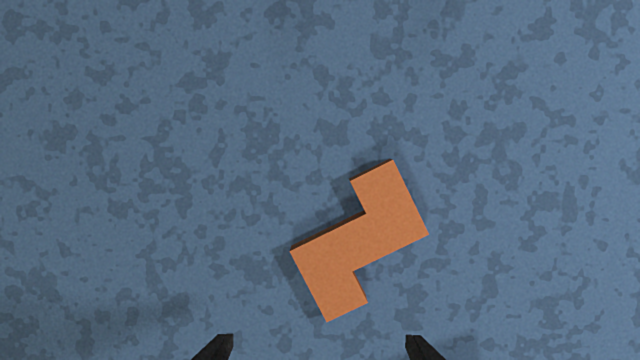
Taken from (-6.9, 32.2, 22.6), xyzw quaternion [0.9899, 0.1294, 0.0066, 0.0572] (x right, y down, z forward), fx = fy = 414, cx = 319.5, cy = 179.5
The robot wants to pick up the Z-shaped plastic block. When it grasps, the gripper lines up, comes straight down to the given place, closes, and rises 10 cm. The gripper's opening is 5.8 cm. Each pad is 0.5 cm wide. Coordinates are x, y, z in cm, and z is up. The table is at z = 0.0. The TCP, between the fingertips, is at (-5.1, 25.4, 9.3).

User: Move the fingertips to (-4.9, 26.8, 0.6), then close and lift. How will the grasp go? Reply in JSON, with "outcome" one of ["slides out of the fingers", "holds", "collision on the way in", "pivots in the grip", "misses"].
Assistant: {"outcome": "collision on the way in"}
